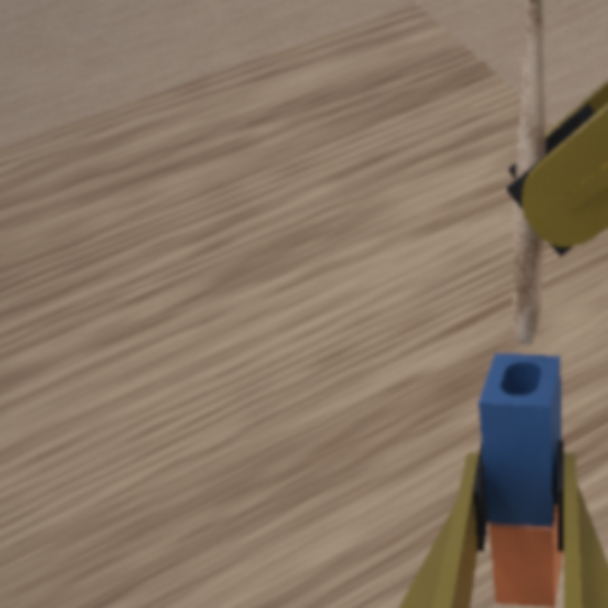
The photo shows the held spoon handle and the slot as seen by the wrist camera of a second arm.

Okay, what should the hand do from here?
Tilt the held spoon handle's rear end 3° to the left, pivoting on its leading end. Twist it 2° anticlockwise, as seen from its rear end. Move the held spoon handle 2 mm to the left and 9 mm nearer to the camera. Then push it straight in.
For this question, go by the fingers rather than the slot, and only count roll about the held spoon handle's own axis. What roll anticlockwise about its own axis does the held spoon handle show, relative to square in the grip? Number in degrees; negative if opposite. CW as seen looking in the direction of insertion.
-9
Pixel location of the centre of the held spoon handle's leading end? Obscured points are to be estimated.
(527, 337)
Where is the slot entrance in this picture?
(521, 378)
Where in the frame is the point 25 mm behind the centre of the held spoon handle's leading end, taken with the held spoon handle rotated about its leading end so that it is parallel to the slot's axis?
(523, 236)
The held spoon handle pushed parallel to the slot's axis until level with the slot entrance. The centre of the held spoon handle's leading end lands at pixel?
(528, 358)
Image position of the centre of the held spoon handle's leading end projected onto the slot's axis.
(520, 356)
